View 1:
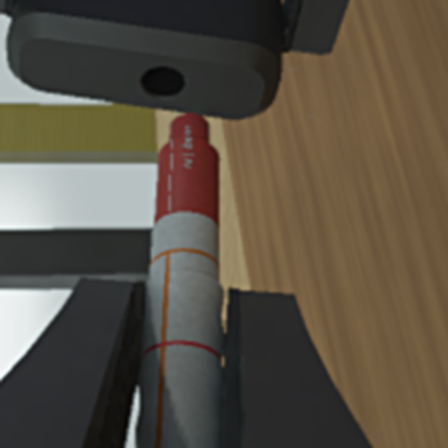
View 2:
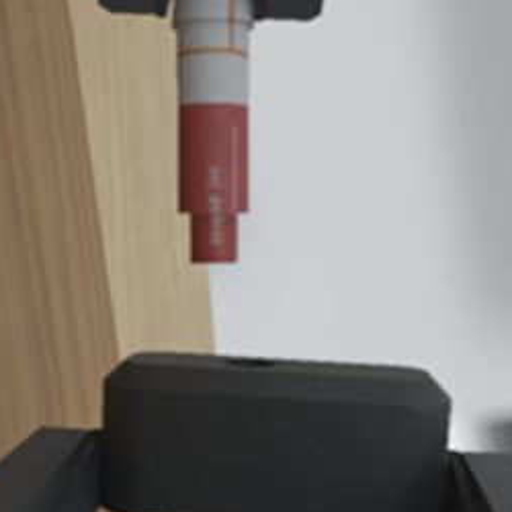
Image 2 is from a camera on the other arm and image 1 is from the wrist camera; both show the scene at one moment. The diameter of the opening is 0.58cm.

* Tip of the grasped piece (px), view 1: (190, 126)
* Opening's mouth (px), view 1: (163, 83)
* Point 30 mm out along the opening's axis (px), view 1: (139, 270)
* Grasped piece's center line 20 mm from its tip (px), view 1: (185, 261)
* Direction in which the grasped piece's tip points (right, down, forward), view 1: [0.06, -0.74, 0.67]
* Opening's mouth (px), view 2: (248, 362)
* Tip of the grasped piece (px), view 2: (213, 263)
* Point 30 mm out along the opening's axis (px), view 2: (262, 85)
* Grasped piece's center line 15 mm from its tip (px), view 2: (213, 118)
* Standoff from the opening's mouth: 10.8 mm
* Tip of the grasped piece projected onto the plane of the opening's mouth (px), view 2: (209, 366)
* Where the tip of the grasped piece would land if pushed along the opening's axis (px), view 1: (196, 65)
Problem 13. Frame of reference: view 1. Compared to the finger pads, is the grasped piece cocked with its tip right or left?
Left
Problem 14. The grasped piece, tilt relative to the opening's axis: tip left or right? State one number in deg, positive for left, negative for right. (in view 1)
3
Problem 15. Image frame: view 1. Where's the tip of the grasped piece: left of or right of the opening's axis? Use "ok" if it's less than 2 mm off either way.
Right
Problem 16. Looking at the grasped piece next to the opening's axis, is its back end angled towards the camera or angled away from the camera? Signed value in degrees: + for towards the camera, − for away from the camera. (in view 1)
0
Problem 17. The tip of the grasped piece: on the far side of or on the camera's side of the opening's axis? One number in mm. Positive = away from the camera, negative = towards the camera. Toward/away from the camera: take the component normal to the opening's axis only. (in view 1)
-4.0
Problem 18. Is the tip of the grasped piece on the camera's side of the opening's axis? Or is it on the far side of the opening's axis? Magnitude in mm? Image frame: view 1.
4.0 mm to the camera's side
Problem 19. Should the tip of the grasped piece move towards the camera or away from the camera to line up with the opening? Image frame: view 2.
Away
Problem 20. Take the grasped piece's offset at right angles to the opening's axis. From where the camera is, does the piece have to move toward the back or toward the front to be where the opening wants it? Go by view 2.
back
